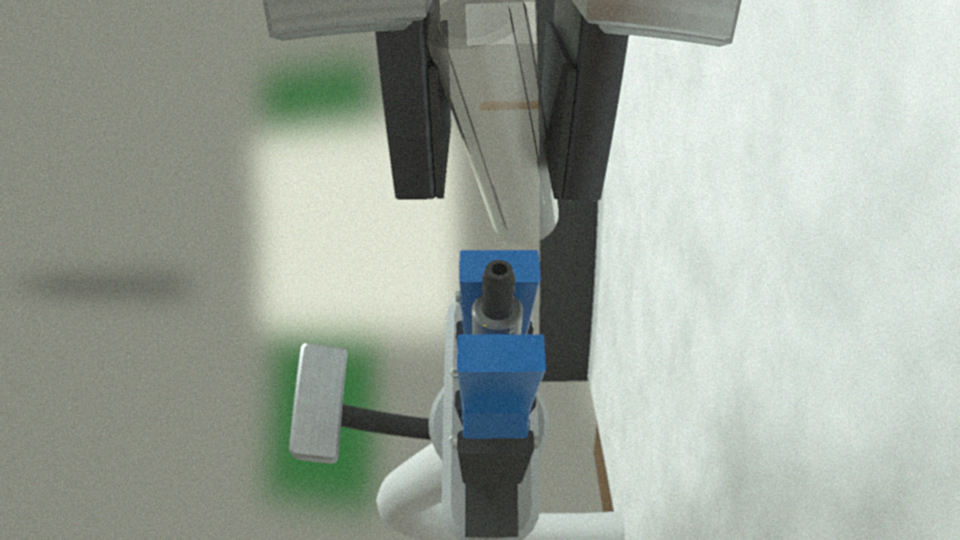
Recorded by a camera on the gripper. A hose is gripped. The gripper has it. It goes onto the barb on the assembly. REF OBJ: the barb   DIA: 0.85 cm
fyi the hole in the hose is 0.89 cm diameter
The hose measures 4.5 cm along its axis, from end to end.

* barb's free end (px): (499, 269)
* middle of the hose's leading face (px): (524, 215)
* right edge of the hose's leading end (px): (558, 214)
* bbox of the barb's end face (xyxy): [485, 259, 512, 278]
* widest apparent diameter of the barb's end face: 27 px
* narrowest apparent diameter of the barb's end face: 19 px
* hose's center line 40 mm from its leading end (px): (482, 47)
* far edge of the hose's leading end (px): (524, 188)
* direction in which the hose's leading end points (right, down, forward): [0.21, 0.44, 0.87]
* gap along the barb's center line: 26 mm
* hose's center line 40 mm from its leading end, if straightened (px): (538, 6)
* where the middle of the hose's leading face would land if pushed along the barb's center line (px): (517, 305)

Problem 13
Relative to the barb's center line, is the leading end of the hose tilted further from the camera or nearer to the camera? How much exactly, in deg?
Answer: further, 19°

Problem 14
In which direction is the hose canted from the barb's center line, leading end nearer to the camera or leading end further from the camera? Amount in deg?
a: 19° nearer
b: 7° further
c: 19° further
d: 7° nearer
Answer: c

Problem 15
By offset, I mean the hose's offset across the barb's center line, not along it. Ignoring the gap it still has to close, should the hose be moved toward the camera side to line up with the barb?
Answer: No

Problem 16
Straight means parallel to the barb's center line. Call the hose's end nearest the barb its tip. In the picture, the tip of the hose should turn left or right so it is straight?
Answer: left

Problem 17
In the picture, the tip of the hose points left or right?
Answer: right
